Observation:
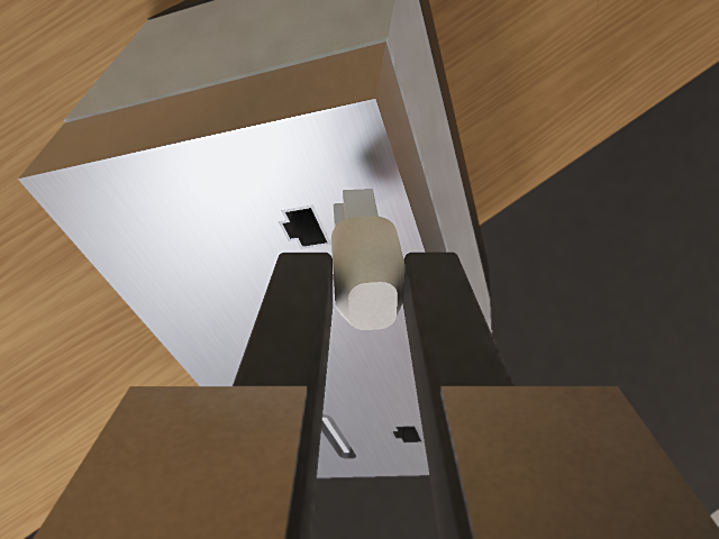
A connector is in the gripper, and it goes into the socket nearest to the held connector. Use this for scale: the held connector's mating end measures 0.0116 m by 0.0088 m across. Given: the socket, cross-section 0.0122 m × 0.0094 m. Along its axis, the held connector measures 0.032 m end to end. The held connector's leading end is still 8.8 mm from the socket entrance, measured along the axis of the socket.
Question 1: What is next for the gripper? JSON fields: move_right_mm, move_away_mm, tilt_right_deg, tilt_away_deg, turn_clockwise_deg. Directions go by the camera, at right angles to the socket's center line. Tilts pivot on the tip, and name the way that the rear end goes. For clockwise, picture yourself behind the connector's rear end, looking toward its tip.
{"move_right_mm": -11.0, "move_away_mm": 17.1, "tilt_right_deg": -10, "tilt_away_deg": 11, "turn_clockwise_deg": -17}
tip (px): (357, 211)
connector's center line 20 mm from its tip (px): (366, 265)
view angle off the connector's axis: 33°
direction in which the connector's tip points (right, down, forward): [-0.09, -0.62, 0.78]
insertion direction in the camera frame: [0.12, -0.72, 0.68]
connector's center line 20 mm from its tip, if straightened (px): (346, 276)
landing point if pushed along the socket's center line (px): (362, 186)
